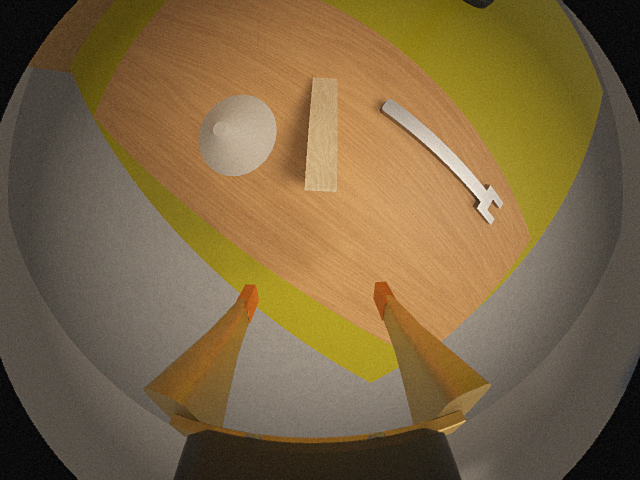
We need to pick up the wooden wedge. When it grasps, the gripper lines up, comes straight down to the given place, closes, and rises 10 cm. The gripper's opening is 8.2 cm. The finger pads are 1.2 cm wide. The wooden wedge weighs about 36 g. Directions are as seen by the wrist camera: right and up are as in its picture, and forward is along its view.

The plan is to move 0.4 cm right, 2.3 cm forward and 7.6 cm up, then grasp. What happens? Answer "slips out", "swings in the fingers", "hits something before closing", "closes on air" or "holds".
holds
